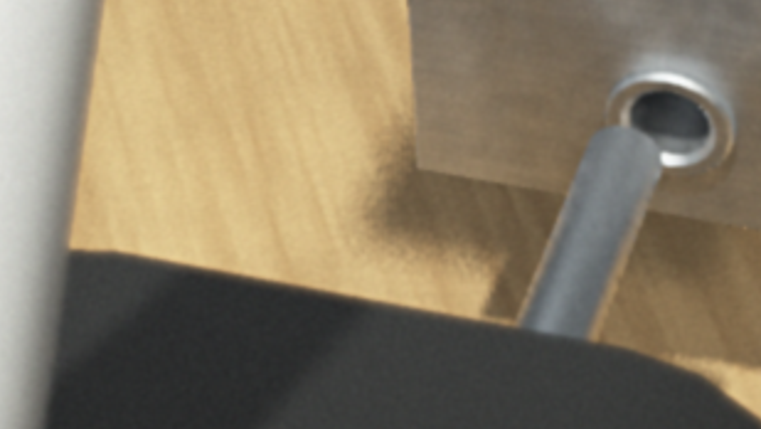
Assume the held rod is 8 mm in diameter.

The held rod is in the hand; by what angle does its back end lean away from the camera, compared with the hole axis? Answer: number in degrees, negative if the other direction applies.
0
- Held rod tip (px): (625, 155)
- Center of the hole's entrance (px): (667, 128)
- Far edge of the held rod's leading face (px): (615, 181)
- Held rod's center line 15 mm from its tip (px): (586, 255)
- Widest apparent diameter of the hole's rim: 84 px
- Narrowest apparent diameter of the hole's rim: 61 px
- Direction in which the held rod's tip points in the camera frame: [0.25, -0.63, 0.74]
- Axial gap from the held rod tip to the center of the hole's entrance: 6.3 mm
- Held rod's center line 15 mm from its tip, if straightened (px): (586, 255)
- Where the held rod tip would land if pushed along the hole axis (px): (640, 116)
